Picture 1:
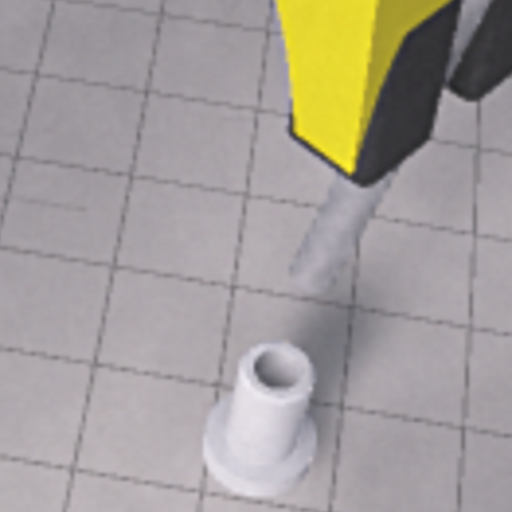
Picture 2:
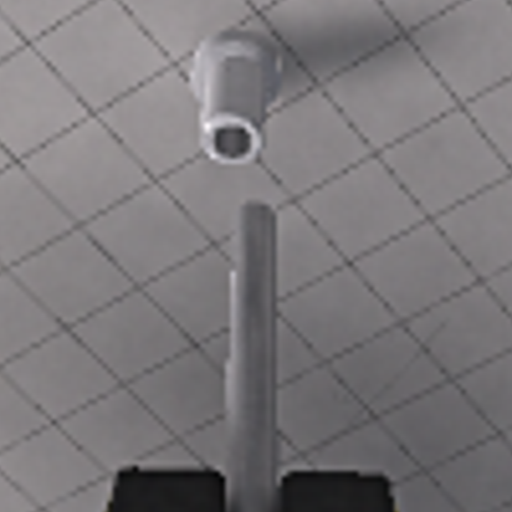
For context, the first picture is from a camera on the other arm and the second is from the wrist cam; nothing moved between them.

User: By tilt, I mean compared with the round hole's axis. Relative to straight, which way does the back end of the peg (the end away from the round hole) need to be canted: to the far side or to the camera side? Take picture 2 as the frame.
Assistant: Camera side
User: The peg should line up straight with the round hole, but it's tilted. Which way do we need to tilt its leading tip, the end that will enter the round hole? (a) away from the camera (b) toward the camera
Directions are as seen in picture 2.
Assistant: a
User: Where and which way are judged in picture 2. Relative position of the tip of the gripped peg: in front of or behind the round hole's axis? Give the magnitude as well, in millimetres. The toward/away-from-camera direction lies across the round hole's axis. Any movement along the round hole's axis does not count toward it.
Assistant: In front, 0.6 mm
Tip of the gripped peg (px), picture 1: (312, 274)
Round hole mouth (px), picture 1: (277, 369)
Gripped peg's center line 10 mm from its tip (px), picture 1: (343, 216)
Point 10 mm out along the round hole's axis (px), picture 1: (293, 307)
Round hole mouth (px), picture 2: (232, 141)
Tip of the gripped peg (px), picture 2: (254, 213)
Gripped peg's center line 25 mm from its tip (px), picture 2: (252, 460)
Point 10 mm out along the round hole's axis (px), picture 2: (229, 203)
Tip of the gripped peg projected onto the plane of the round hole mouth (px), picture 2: (256, 138)
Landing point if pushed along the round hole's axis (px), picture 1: (292, 350)
